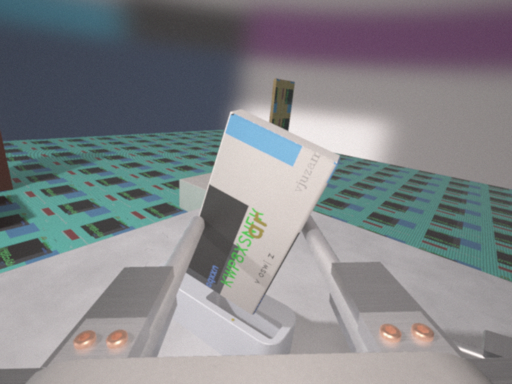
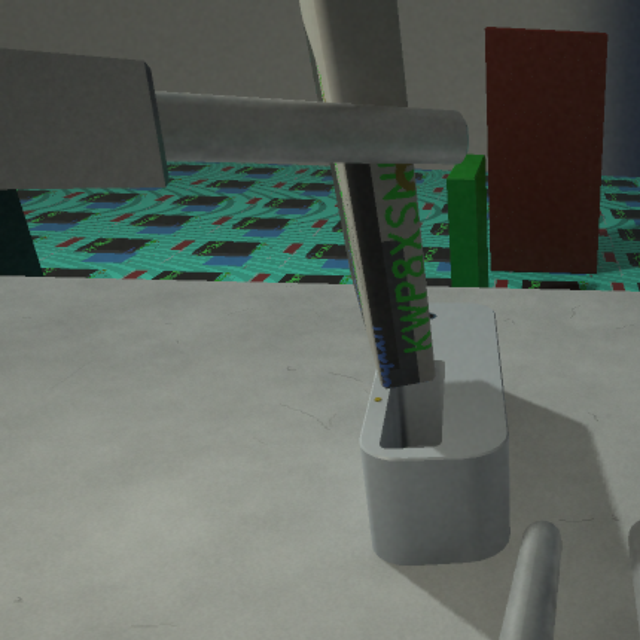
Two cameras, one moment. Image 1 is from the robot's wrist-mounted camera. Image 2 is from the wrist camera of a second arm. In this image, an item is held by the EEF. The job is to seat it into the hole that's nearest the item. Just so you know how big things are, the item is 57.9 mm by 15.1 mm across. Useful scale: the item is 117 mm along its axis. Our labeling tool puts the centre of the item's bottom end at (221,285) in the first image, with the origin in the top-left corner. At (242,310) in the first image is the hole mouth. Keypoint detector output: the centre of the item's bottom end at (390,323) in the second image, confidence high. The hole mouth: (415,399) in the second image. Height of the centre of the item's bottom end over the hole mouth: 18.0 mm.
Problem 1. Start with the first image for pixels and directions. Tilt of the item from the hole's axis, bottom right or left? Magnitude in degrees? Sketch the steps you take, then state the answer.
Bottom at (221,285)
50 mm back along its center line: (243,233)
If it were straight, that would be at (225,222)
The difference has a component of 19.3 px right
At about 1.59 px/mm, that's 19.3 / 1.59 = 12.1 mm
Its top leans asin(12.1 / 50) = 14° that way, so its bottom points left
=> Left, 14°
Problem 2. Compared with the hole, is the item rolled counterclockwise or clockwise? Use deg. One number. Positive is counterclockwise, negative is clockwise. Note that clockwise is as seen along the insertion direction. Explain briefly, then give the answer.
Across its bottom, its midline runs from (188,265) to (256,308)
Matched to the hole, that would run from (194,260) to (251,314)
So it's rolled about 13° counterclockwise
=> 13
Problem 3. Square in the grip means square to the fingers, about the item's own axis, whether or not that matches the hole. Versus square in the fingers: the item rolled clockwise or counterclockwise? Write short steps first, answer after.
Across its bottom, its midline runs from (188,265) to (256,308)
Square in the fingers, that would run from (181,277) to (259,294)
So it's rolled about 24° clockwise
=> Clockwise
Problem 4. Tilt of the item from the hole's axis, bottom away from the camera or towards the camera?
Away
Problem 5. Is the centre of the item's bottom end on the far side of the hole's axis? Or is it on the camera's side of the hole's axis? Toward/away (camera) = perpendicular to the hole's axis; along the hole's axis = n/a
Far side
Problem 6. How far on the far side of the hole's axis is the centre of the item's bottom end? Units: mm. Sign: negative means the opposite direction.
3.0
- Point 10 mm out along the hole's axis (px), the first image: (243,299)
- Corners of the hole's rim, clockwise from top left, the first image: (204,297), (218,286), (283,324), (271,340)
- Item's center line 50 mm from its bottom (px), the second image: (366,164)
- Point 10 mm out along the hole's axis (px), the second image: (413,367)
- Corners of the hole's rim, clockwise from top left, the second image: (395,360), (445,359), (441,447), (378,449)
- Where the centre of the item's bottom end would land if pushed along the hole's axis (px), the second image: (395,378)
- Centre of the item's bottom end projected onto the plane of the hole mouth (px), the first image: (220,306)
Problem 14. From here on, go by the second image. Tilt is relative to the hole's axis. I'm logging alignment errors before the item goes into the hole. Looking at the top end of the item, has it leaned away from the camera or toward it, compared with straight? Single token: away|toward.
toward
